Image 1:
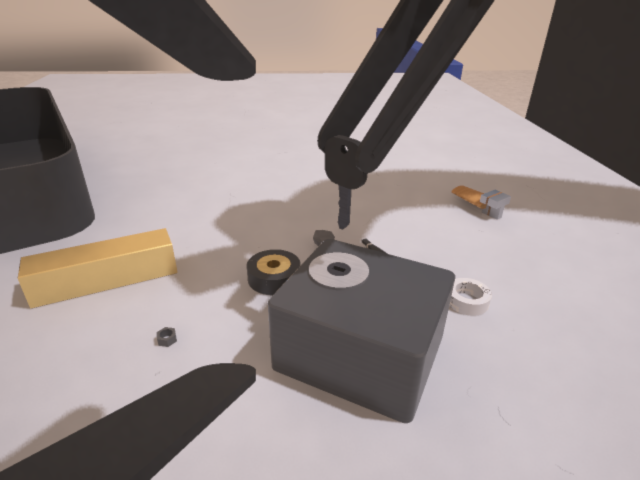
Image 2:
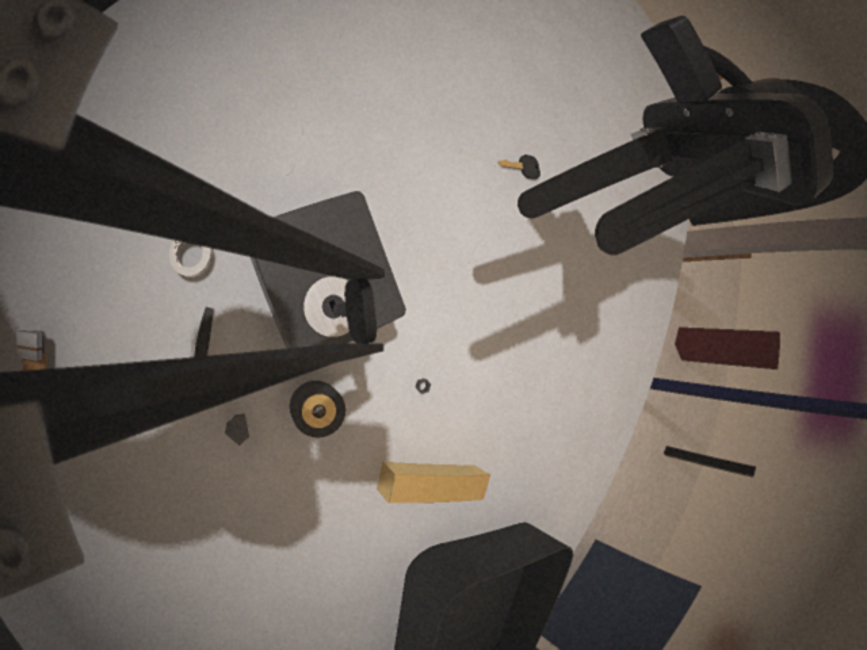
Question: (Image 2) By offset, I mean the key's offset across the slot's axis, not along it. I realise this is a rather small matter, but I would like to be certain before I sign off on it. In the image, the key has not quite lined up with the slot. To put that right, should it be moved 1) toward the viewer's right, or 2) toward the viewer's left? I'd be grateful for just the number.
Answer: 1
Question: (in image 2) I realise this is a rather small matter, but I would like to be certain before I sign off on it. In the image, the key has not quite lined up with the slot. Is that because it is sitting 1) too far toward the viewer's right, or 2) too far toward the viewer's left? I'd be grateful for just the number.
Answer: 2
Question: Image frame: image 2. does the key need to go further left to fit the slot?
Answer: no
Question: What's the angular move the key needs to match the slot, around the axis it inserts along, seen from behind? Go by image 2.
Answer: 15.8 degrees counterclockwise
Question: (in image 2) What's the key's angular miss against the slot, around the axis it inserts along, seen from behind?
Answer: 15.8 degrees clockwise
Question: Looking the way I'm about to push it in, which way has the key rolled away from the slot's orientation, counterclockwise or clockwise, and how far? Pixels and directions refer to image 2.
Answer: Clockwise, 15.8°.
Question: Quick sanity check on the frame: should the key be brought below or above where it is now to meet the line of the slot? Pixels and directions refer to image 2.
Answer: Above
